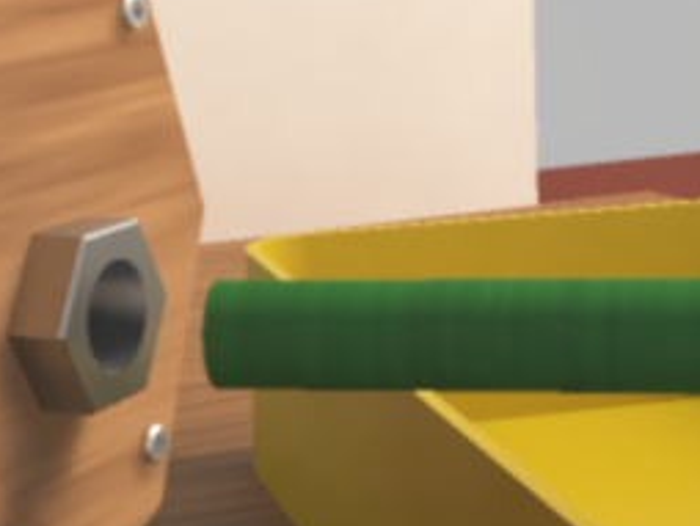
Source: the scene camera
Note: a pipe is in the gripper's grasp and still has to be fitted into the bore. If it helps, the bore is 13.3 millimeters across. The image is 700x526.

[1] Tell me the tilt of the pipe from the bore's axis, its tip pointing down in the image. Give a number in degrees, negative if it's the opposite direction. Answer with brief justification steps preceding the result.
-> Tip at (218, 334)
50 mm back along its center line: (657, 336)
If it were straight, that would be at (640, 368)
The difference has a component of 33.8 px up in the image
At about 9.42 px/mm, that's 33.8 / 9.42 = 3.6 mm
Its tail end leans asin(3.6 / 50) = 4° that way, so its tip points down in the image
Final answer: +4

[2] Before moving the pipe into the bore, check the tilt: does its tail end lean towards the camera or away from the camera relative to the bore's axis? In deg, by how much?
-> 11° away

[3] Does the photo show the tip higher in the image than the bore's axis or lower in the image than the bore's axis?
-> lower

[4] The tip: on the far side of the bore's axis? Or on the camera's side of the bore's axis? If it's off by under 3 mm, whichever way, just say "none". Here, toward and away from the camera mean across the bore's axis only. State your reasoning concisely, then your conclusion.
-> Tip at (218, 334), bore at (117, 315)
Gap along the axis ≈ 10.8 mm
Pushed straight in, it lands at (137, 328)
Its miss has a component of 20.8 px away from the camera
Scale that way ≈ 4.39 px/mm
Offset = 20.8 / 4.39 = 4.7 mm
Final answer: far side
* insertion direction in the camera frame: [-0.90, -0.03, 0.44]
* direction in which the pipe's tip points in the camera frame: [-0.97, 0.02, 0.26]
